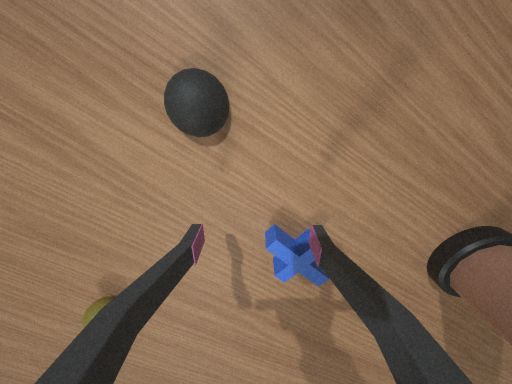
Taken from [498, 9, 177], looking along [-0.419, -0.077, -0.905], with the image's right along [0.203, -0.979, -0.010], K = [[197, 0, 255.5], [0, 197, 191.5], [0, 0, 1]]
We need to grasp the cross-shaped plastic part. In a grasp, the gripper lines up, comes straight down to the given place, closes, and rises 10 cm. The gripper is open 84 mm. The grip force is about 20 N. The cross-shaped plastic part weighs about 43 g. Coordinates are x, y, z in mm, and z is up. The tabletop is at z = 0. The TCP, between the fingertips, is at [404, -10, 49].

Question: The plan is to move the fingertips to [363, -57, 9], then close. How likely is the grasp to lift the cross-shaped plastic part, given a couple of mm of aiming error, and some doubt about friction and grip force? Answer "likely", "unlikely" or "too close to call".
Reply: likely

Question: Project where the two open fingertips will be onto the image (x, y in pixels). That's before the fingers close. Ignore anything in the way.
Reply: [252, 247] and [330, 248]

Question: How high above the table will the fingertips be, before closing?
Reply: 9 mm

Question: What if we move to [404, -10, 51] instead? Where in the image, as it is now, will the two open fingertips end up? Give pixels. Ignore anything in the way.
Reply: [203, 233] and [310, 235]

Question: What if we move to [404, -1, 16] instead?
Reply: [202, 209] and [292, 210]

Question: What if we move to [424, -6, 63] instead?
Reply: [196, 221] and [318, 222]

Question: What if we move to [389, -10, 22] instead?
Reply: [209, 227] and [297, 228]
